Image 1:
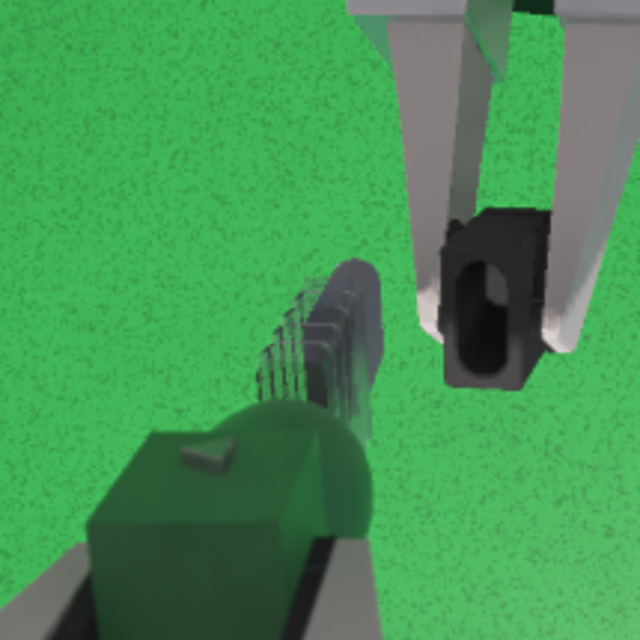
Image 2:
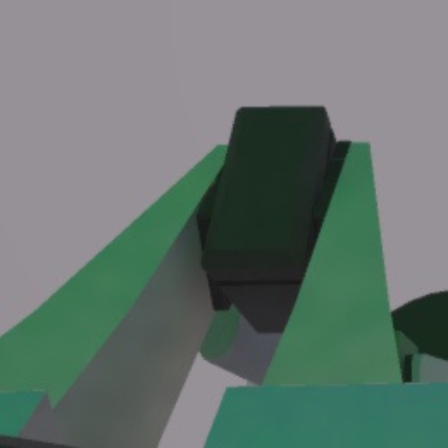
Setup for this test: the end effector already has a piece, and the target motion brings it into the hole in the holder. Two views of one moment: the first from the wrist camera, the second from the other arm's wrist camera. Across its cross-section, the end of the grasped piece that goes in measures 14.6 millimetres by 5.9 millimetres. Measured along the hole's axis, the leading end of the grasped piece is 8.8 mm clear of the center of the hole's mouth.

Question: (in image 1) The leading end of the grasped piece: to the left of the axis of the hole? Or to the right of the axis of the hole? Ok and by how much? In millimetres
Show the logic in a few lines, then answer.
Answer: Tip at [358, 313], hole at [481, 320]
Gap along the axis ≈ 8.8 mm
Pushed straight in, it lands at [381, 292]
Its miss has a component of 98.6 px to the left
Scale that way ≈ 7.53 px/mm
Offset = 98.6 / 7.53 = 13.1 mm
Answer: left, 13.1 mm
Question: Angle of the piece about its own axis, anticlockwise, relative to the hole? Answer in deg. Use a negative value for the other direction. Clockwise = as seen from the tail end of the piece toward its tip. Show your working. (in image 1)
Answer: Across its tip, its midline runs from [335, 313] to [382, 313]
Matched to the hole, that would run from [335, 313] to [382, 313]
So it's rolled about 0°
Answer: 0
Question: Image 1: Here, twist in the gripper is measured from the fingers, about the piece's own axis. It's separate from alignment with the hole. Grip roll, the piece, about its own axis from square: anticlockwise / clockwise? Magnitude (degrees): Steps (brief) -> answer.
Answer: Across its tip, its midline runs from [335, 313] to [382, 313]
Square in the fingers, that would run from [335, 313] to [382, 313]
So it's rolled about 0°
Answer: 0°
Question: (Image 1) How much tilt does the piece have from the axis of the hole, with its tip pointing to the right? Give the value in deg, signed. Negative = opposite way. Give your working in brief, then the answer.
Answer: Tip at [358, 313]
50 mm back along its center line: [275, 503]
If it were straight, that would be at [161, 490]
The difference has a component of 108.4 px to the right
At about 11.03 px/mm, that's 108.4 / 11.03 = 9.8 mm
Its tail end leans asin(9.8 / 50) = 11° that way, so its tip points to the left
Answer: -11
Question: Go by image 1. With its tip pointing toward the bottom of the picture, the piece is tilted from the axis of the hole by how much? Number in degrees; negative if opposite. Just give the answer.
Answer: -1
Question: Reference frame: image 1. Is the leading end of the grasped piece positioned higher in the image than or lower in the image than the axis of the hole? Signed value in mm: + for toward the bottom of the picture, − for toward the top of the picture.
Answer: -2.9
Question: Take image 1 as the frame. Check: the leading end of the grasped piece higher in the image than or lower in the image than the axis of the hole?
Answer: higher
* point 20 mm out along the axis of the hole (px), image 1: [437, 374]
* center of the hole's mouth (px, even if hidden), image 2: [308, 258]
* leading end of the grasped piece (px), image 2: [223, 305]
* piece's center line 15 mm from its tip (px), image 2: [269, 333]
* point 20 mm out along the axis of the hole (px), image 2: [333, 306]
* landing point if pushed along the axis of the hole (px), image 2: [204, 283]
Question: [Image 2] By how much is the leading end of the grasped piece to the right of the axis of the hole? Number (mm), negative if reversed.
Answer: -13.0
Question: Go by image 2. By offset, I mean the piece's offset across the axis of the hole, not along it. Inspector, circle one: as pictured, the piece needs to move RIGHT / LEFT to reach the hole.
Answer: Right
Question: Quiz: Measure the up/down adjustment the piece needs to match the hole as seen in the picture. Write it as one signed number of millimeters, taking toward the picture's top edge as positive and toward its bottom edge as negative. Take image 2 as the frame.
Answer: +3.3 mm
